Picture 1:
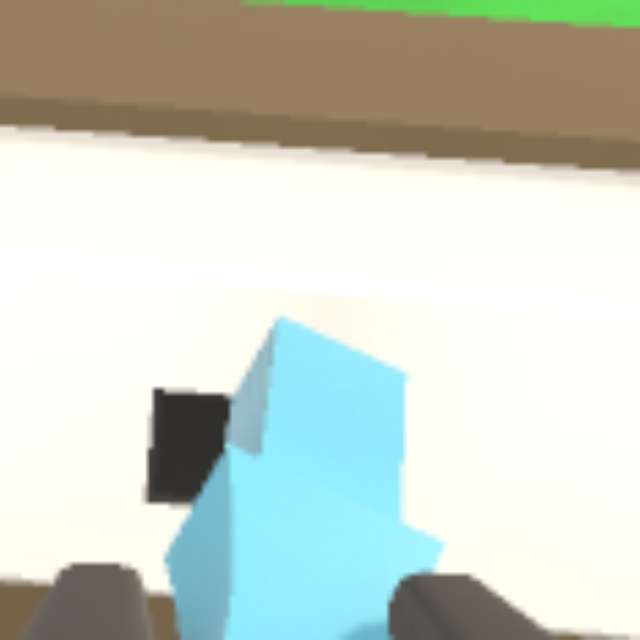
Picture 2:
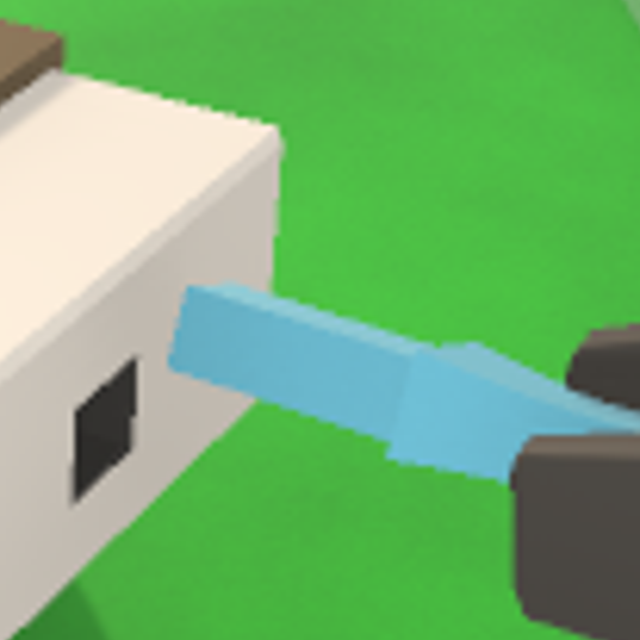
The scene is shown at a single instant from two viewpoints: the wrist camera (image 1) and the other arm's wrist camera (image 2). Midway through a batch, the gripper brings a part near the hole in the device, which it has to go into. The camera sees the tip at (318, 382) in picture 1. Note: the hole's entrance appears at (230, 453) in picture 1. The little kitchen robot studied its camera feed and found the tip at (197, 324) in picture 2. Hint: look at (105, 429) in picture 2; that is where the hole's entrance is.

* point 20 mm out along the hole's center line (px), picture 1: (214, 622)
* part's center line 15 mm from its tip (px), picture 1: (306, 513)
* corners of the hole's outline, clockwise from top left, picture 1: (159, 394), (312, 408), (301, 511), (151, 497)
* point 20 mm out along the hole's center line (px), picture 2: (351, 501)
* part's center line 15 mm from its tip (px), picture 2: (382, 384)
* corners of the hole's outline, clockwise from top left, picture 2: (77, 411), (135, 359), (131, 446), (73, 499)
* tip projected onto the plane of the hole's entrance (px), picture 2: (138, 307)
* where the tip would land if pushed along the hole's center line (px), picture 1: (320, 346)
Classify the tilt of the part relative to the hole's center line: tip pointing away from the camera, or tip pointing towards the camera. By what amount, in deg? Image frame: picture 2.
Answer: 0°
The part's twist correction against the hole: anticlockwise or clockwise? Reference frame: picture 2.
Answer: The twist correction is anticlockwise.
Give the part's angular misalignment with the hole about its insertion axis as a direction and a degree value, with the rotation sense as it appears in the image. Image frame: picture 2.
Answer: clockwise 21 deg
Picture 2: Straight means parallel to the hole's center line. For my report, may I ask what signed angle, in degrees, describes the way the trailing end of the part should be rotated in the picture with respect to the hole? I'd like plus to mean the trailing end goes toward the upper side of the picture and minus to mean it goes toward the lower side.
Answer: +2°
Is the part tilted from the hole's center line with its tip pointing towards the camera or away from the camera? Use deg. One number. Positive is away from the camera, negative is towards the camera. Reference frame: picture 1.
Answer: -2
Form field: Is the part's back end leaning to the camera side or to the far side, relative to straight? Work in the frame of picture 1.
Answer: The back end leans 2° to the far side.
